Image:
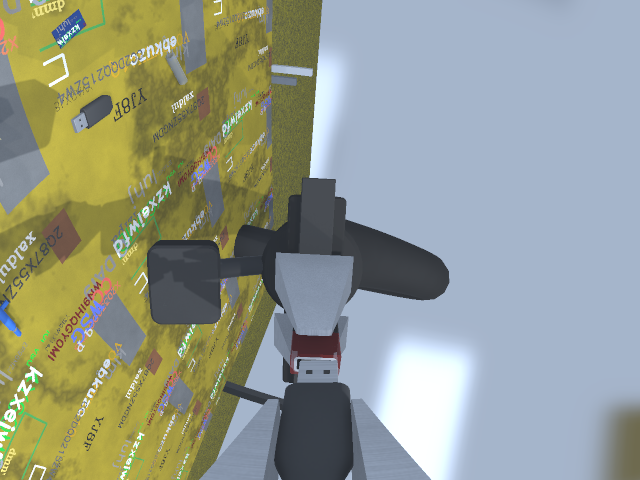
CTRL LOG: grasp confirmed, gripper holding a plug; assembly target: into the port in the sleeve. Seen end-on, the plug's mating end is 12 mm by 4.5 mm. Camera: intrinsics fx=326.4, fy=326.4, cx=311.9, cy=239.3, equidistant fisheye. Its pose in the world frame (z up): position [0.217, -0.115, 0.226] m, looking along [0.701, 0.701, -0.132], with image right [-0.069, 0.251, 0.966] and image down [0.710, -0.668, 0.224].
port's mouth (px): (315, 365)
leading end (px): (318, 365)
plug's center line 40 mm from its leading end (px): (312, 472)
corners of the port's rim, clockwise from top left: (297, 358), (334, 360), (332, 370), (296, 369)
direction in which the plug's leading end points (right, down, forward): [0.05, -0.33, 0.94]
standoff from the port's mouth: 4.8 mm
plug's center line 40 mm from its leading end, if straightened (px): (320, 473)
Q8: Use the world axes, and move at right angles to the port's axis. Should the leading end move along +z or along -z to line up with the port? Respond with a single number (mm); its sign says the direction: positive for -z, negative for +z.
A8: +0.5
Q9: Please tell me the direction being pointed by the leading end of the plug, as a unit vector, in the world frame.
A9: [0.42, 0.89, -0.15]
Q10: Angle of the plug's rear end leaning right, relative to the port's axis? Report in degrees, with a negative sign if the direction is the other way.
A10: -3
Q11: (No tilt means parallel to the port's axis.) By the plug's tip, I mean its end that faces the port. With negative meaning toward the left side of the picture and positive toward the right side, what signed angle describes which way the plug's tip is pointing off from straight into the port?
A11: +3°
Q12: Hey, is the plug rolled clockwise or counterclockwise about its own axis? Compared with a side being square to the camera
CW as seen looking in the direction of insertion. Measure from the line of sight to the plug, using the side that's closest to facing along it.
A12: counterclockwise
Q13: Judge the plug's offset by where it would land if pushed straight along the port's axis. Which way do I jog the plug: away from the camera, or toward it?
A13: away
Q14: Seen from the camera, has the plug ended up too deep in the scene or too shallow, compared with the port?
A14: Too shallow
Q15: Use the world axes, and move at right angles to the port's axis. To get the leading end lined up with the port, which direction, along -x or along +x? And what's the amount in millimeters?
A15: +x, 3.8 mm
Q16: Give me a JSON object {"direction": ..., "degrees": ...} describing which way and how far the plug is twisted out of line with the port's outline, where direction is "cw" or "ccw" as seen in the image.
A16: {"direction": "ccw", "degrees": 7}
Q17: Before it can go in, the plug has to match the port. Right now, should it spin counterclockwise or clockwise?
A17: clockwise
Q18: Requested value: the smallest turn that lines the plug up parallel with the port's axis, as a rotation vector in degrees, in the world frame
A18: [-2, 1, 0]
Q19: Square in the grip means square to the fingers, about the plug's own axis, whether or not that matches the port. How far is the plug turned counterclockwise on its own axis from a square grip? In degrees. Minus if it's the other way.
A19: +3
